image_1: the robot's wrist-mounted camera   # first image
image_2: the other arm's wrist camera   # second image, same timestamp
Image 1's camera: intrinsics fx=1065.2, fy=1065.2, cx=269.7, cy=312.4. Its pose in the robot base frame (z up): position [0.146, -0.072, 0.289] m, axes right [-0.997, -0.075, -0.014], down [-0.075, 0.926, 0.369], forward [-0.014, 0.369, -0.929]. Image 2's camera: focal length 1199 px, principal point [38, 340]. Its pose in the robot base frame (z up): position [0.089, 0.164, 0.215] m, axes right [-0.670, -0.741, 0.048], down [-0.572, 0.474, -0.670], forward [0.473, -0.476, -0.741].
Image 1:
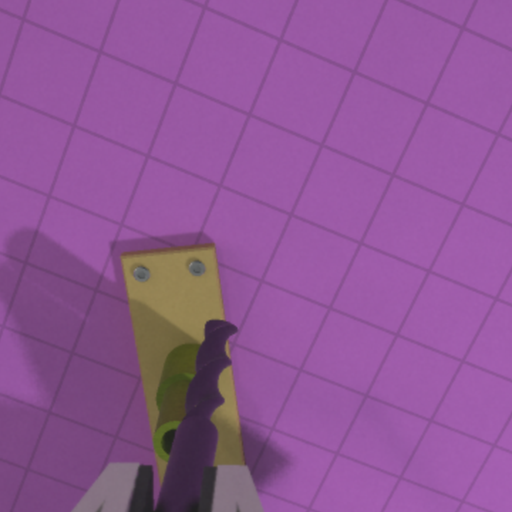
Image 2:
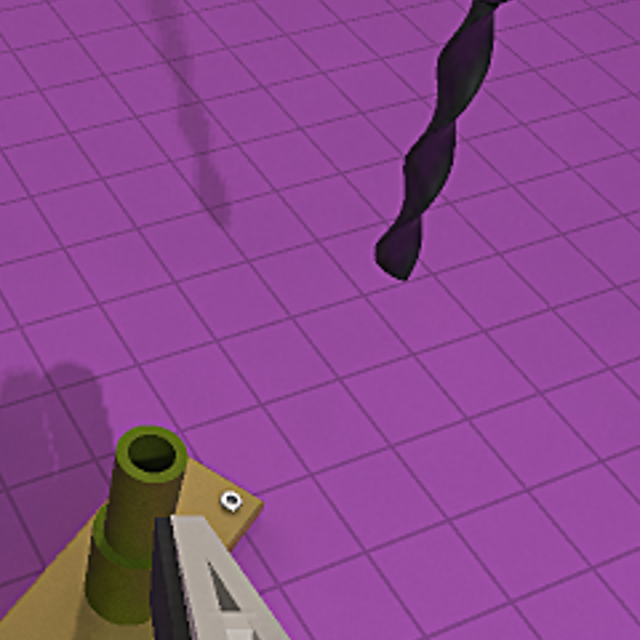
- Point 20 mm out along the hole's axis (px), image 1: [169, 483]
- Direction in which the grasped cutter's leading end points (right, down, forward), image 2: [-0.05, 0.70, 0.72]
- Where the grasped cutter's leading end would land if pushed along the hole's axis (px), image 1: [227, 286]
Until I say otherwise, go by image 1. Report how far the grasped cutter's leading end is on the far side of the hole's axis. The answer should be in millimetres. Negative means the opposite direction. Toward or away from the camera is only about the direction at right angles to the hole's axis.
-44.2
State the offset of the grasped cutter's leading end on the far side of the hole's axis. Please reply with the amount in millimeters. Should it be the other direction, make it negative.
-44.2
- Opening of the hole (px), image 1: [177, 443]
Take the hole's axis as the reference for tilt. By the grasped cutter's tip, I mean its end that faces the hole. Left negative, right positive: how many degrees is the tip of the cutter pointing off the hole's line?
2°
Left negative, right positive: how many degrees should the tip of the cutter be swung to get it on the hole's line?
-2°
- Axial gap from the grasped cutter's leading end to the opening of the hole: 25.5 mm
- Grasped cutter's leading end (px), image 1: [221, 327]
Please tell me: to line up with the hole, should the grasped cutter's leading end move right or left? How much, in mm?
5.5 mm left
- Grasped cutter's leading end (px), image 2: [390, 267]
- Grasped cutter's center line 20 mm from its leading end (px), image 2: [424, 174]
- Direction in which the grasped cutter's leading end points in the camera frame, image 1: [0.04, -0.34, 0.94]
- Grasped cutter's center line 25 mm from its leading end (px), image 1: [211, 372]
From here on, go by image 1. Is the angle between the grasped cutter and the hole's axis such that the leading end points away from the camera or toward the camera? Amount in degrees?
1 deg away
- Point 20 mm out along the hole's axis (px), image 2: [166, 378]
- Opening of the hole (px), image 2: [151, 453]
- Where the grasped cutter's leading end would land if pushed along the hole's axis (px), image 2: [354, 366]
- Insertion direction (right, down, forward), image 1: [0.01, -0.37, 0.93]
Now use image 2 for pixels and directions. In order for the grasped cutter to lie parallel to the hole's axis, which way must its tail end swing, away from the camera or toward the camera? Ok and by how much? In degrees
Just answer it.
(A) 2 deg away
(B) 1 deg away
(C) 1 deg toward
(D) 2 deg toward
D
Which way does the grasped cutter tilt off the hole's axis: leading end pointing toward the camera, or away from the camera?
Toward
